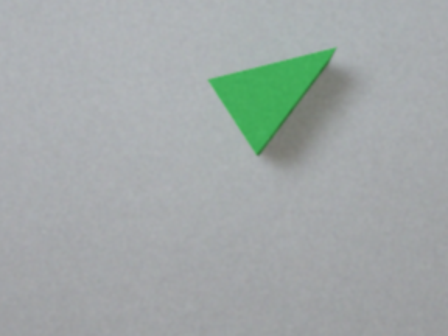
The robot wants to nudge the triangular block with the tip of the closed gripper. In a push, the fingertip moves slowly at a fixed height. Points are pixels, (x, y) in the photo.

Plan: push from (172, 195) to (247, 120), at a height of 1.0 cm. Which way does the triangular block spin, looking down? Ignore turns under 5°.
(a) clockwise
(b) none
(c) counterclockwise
b
